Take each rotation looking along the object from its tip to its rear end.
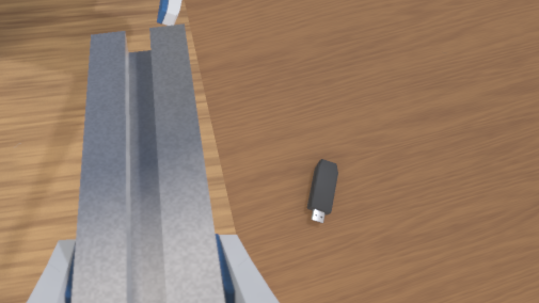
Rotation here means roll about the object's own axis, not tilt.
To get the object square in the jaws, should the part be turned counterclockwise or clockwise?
Counterclockwise
